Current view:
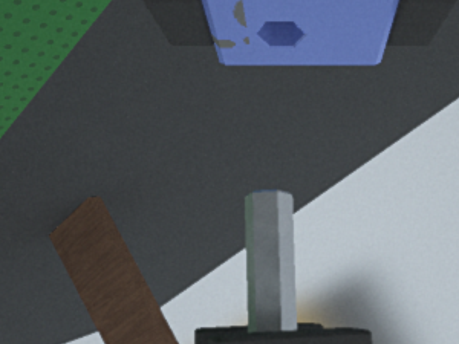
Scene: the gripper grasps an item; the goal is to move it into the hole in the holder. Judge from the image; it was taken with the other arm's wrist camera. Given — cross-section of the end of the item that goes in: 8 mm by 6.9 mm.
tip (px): (268, 193)
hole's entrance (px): (280, 35)
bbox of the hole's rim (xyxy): [257, 22, 303, 47]
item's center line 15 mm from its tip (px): (271, 284)
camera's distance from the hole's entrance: 9.6 cm
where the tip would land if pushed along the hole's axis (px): (270, 35)
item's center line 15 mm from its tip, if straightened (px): (267, 283)
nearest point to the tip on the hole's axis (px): (279, 193)
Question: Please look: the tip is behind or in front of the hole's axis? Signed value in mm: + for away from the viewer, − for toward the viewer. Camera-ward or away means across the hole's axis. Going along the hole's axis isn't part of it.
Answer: 0
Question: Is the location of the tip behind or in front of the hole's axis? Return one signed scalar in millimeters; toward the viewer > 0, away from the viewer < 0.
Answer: 0
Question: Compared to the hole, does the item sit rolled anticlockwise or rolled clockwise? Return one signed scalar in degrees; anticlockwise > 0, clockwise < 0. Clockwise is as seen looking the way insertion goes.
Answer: +5
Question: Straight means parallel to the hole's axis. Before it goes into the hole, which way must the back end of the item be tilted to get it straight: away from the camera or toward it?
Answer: The back end must be tilted 4° toward the camera.
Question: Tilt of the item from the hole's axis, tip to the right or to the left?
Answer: left
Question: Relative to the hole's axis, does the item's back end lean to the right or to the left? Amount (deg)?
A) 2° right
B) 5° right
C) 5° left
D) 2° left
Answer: A
